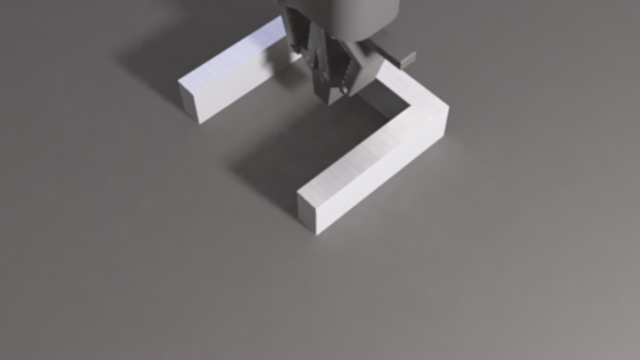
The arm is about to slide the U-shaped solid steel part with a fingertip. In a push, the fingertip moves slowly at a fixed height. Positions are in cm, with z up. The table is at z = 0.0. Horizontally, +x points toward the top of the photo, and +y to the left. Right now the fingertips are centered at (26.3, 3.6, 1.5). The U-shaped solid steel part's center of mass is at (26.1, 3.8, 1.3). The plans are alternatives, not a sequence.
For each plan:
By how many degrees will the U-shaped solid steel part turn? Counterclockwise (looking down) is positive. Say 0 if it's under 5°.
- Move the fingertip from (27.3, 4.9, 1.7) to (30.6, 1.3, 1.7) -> -9
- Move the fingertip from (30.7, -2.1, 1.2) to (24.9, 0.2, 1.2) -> -16
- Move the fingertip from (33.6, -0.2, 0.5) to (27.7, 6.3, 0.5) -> 24
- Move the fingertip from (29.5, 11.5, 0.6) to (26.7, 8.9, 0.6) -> 9
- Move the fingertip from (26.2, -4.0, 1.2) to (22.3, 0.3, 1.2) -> -24
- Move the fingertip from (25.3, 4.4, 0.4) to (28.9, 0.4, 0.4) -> 0
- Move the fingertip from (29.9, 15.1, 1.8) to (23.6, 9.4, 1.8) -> 22
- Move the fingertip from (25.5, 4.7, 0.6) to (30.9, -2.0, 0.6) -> 0
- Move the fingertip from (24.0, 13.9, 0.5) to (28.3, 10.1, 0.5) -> -17
